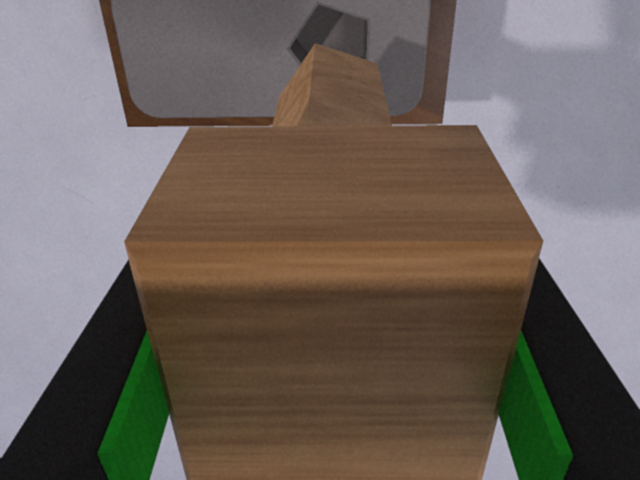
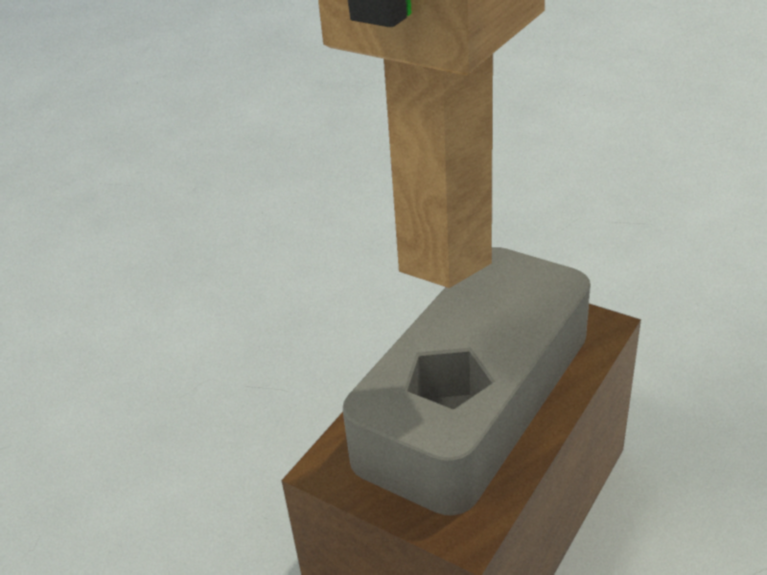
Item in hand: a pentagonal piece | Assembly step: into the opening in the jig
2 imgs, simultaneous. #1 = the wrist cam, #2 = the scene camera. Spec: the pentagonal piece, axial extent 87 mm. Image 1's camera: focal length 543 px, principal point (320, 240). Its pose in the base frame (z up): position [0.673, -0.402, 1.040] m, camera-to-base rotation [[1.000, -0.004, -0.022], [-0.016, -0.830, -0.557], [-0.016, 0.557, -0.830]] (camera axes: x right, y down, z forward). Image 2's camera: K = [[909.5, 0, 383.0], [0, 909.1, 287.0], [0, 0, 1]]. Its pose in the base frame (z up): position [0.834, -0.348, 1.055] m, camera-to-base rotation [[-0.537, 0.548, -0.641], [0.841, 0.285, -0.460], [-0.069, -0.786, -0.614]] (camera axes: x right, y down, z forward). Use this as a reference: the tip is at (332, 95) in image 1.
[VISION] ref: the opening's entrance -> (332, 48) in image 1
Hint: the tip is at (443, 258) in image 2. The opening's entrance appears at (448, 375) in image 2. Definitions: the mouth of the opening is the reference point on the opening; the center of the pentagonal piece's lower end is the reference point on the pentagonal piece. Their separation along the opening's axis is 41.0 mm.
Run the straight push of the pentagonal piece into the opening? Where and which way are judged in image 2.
Yes. It's lined up and straight, so slide it straight in.
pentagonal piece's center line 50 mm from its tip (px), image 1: (332, 203)
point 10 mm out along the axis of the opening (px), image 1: (332, 57)
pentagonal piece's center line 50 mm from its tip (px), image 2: (437, 76)
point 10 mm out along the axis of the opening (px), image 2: (447, 349)
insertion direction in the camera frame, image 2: [0.07, 0.79, 0.61]
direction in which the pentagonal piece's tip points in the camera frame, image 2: [0.07, 0.79, 0.61]
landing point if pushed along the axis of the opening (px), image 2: (447, 375)
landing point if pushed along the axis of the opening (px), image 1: (332, 48)
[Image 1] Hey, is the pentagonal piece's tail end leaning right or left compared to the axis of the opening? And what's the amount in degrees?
0°
